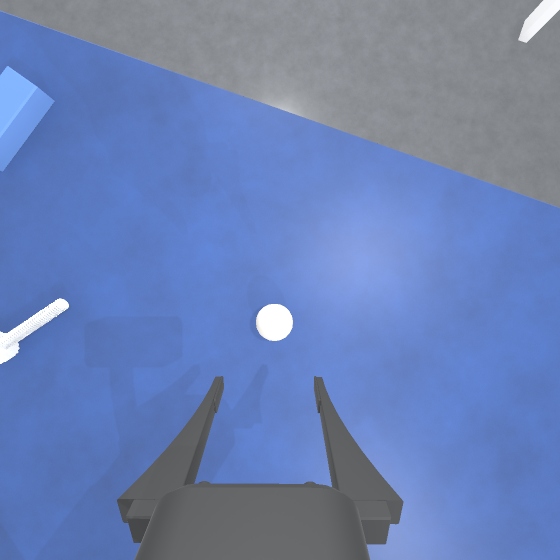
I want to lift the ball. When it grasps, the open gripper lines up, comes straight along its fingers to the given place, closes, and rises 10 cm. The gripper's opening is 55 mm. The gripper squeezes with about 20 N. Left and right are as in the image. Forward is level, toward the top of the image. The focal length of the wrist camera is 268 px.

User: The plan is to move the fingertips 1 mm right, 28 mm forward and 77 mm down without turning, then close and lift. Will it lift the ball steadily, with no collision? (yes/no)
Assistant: yes

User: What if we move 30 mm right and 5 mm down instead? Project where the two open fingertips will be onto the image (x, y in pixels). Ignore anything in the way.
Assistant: [273, 379] and [361, 379]

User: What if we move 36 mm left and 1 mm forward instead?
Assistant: [164, 380] and [254, 380]

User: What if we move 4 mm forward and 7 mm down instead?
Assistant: [226, 371] and [312, 371]

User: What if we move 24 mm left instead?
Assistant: [184, 381] and [274, 381]

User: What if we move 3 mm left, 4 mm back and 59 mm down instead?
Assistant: [235, 362] and [302, 362]

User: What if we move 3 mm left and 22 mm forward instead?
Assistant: [219, 345] and [309, 345]

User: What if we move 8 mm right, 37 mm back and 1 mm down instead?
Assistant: [237, 442] and [327, 442]

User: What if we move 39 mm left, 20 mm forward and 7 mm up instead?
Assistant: [155, 351] and [249, 351]
